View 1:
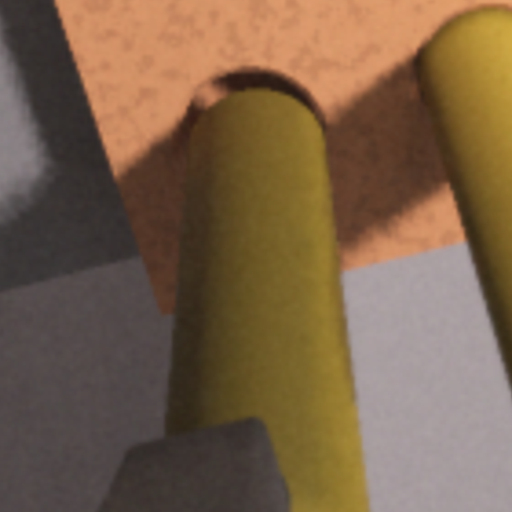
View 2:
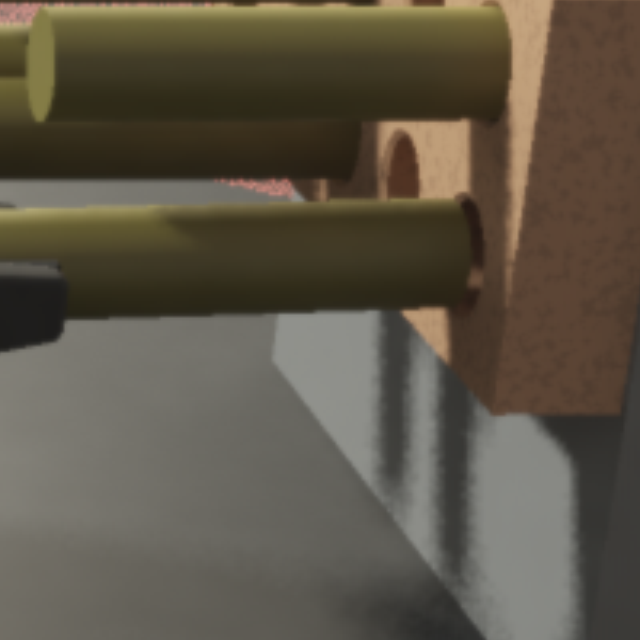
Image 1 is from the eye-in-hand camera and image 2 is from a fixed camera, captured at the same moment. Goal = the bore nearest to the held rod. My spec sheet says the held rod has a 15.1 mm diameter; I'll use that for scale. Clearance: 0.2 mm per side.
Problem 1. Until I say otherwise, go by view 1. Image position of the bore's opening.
(250, 138)
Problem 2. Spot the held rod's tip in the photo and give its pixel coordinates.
(256, 151)
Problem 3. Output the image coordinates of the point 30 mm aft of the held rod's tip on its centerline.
(260, 327)
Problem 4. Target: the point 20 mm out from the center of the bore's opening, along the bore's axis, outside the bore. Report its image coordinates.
(248, 233)
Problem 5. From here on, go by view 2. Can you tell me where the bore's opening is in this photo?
(461, 255)
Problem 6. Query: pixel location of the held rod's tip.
(449, 253)
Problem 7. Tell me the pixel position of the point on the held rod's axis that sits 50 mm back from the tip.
(96, 263)
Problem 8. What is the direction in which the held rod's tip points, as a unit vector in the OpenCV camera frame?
[0.99, -0.04, 0.16]
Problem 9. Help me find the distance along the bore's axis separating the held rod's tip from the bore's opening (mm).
2.1 mm
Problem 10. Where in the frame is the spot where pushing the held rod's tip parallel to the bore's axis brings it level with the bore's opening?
(463, 253)
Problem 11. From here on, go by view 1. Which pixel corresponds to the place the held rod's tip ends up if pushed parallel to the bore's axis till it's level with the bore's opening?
(256, 142)
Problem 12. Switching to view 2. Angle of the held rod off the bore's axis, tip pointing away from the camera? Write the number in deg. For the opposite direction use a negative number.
3
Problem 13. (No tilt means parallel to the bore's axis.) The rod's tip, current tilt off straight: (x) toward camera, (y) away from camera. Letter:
y
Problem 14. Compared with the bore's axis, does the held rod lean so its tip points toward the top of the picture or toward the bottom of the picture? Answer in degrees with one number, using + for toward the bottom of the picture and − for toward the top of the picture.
-1
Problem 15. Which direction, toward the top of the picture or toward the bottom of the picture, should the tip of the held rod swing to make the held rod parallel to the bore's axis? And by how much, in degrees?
down, 1°
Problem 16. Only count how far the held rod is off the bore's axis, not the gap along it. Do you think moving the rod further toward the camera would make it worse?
Yes
